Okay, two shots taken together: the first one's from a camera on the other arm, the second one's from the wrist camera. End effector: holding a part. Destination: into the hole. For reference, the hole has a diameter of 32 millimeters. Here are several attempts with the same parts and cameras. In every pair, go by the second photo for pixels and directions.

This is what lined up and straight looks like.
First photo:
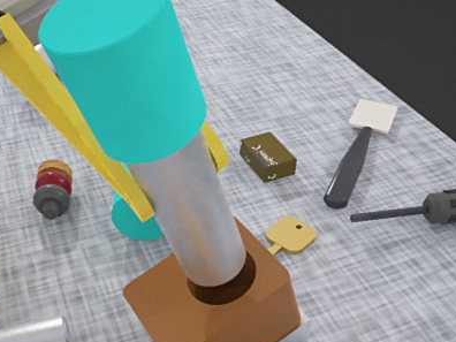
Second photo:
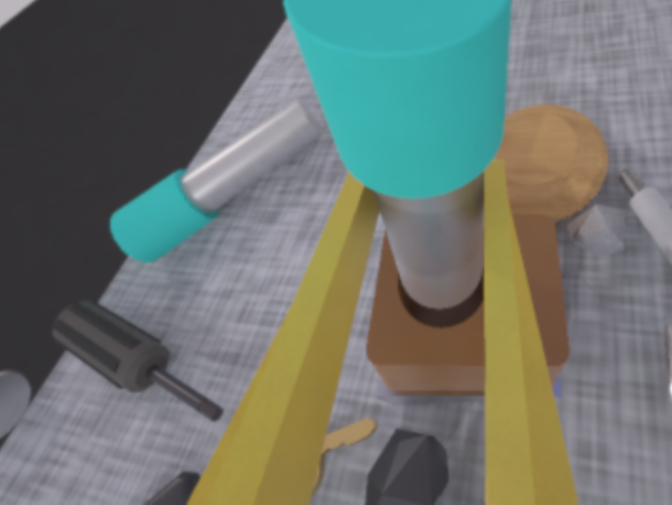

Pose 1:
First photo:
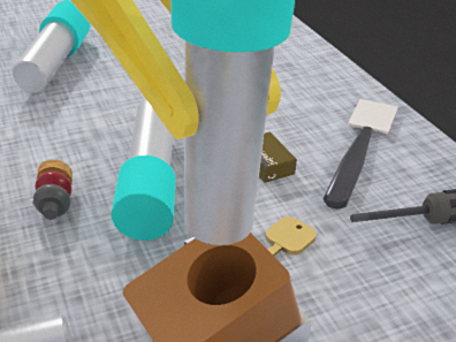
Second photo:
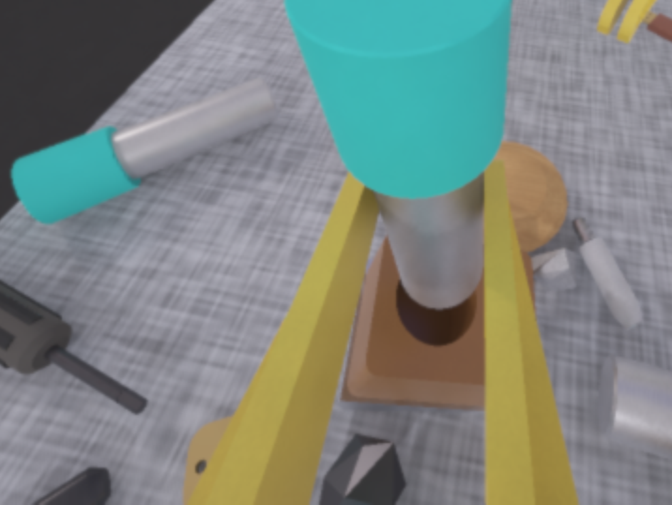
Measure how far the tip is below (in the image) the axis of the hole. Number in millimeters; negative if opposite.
0
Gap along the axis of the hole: 30 mm
